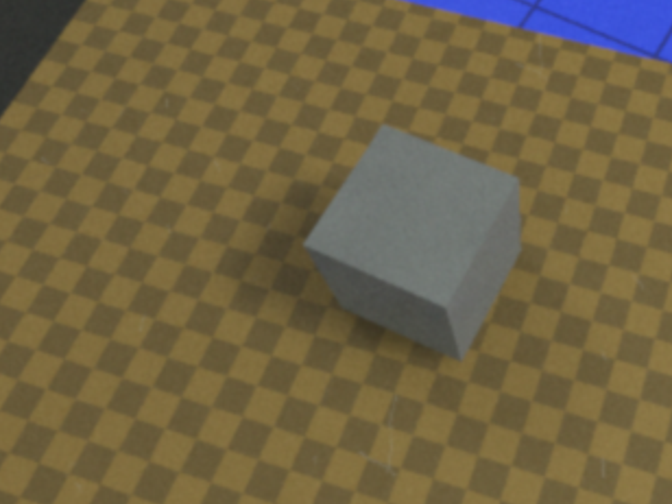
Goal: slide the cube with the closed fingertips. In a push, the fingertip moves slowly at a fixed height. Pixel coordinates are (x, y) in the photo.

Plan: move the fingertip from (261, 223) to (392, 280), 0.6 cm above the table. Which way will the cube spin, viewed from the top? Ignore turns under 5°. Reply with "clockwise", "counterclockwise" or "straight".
counterclockwise
